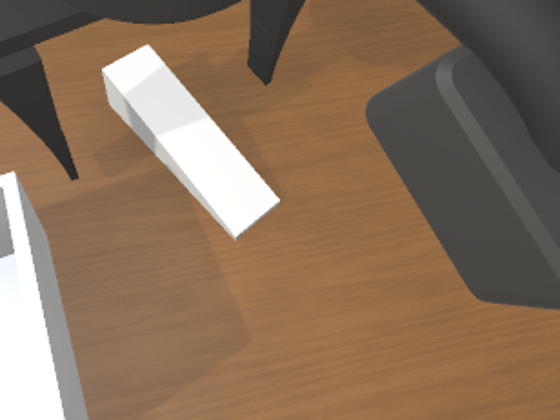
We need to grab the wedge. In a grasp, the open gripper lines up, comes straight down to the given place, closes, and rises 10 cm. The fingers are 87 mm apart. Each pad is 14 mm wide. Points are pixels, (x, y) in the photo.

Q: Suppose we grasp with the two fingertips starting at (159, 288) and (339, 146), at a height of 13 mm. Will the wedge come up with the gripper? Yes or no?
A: No
